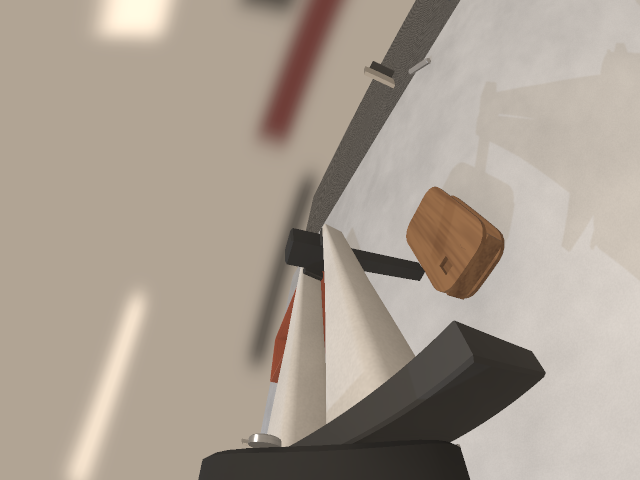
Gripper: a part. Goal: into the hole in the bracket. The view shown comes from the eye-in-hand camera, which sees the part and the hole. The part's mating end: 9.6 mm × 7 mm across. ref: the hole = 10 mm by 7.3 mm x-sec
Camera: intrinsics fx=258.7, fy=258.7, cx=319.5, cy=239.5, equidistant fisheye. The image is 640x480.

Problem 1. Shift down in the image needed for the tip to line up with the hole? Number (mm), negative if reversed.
-8.5

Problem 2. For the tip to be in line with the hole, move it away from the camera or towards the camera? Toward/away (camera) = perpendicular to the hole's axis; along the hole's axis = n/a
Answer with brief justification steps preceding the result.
Tip at [419, 271], hole at [445, 265]
Gap along the axis ≈ 8.7 mm
Pushed straight in, it lands at [430, 275]
Its miss has a component of 11.6 px away from the camera
Scale that way ≈ 0.99 px/mm
Offset = 11.6 / 0.99 = 11.7 mm
=> towards

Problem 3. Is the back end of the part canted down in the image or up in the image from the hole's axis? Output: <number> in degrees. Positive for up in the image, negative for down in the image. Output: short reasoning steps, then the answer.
Tip at [419, 271]
50 mm back along its center line: [343, 256]
If it were straight, that would be at [344, 247]
The difference has a component of 8.9 px down in the image
At about 1.9 px/mm, that's 8.9 / 1.9 = 4.7 mm
Its back end leans asin(4.7 / 50) = 5° that way, so its tip points up in the image
=> -5

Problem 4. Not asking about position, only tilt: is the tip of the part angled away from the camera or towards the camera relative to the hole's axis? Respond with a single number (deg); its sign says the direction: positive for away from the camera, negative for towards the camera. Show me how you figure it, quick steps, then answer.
If it were straight, the part would be seen about 56° from end-on
It's seen about 53° from end-on
Its back end leans 56 - 53 = 3° towards the camera, so its tip points away from the camera
=> 3

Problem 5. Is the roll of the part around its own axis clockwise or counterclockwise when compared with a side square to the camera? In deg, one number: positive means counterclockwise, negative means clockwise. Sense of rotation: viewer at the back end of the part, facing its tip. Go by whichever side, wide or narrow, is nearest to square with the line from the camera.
-29

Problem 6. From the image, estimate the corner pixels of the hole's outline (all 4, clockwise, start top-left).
[445, 255], [452, 265], [445, 275], [439, 265]

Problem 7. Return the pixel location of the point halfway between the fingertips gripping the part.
[321, 246]

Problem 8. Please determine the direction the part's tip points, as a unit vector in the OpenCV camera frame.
[0.95, 0.21, 0.24]
